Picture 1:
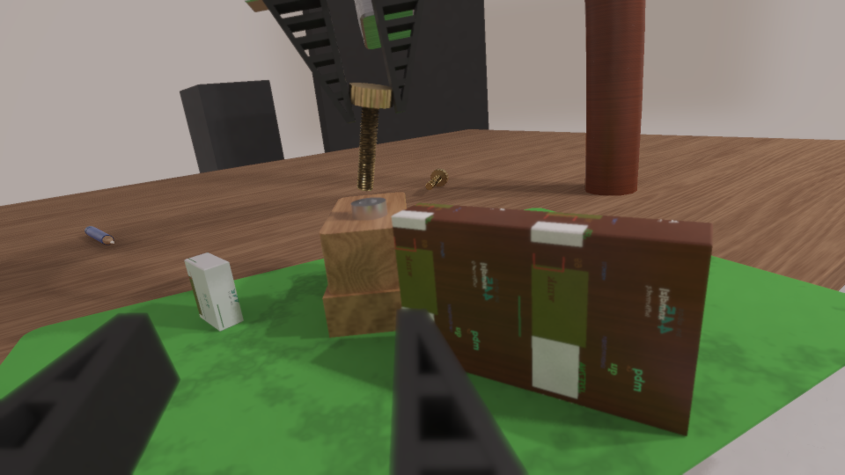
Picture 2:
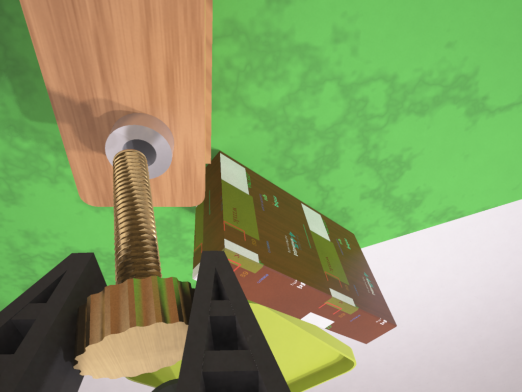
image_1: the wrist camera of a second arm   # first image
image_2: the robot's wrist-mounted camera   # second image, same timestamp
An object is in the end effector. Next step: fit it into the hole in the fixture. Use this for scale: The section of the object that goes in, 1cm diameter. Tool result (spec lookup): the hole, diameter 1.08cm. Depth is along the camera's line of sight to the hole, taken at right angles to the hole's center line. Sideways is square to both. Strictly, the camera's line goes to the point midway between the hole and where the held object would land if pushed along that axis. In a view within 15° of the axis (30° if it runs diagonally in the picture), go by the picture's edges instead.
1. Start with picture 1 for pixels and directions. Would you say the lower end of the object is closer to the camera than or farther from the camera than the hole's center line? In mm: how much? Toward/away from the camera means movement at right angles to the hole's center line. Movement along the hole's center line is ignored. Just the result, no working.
2 mm farther
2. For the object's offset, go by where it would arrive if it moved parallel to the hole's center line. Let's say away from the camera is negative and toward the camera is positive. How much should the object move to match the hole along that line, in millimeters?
+2 mm
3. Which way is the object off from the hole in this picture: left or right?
left
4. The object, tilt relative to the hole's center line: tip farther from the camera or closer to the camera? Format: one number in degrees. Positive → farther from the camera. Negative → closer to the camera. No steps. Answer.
8.2
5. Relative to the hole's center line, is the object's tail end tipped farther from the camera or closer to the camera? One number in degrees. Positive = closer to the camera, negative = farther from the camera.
8.2
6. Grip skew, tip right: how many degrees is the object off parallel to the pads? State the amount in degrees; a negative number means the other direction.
-16.7
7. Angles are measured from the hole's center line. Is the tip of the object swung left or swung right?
It's swung left.
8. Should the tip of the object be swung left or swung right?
It should be swung right.
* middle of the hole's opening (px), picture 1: (368, 201)
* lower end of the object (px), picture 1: (364, 188)
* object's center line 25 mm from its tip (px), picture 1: (367, 146)
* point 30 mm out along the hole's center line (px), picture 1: (361, 150)
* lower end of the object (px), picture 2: (130, 161)
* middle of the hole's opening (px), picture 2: (139, 153)
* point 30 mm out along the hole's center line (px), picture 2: (120, 216)
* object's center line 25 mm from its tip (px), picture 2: (134, 223)
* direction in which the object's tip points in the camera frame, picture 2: [-0.30, -0.70, 0.64]
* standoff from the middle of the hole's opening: 8 mm
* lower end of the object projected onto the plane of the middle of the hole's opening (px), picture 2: (134, 148)
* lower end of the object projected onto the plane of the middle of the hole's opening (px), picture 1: (366, 201)
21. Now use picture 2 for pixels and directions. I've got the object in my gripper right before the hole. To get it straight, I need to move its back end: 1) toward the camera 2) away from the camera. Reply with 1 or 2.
1
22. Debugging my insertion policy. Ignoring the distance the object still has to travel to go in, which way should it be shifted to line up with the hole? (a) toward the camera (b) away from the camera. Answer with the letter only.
b
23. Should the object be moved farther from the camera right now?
Yes
